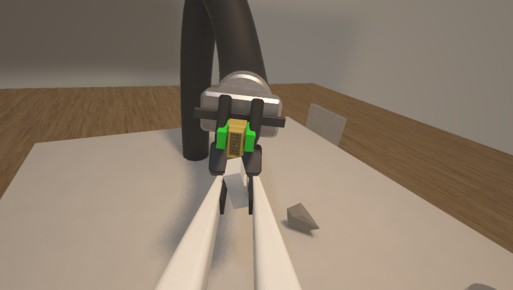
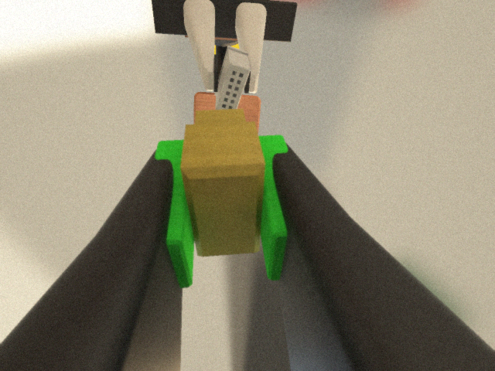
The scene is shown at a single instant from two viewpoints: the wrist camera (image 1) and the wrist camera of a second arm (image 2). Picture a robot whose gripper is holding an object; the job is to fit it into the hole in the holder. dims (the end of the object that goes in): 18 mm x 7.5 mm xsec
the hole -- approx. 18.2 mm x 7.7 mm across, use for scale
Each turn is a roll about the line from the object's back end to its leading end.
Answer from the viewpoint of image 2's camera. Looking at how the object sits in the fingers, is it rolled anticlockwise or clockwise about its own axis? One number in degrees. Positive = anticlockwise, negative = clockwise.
-14

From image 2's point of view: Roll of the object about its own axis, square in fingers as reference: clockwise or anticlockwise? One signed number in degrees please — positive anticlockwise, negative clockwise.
-14

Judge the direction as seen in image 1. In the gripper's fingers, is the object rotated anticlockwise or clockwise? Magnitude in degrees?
14° anticlockwise

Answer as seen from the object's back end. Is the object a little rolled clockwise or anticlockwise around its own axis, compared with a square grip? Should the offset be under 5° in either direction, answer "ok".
Anticlockwise
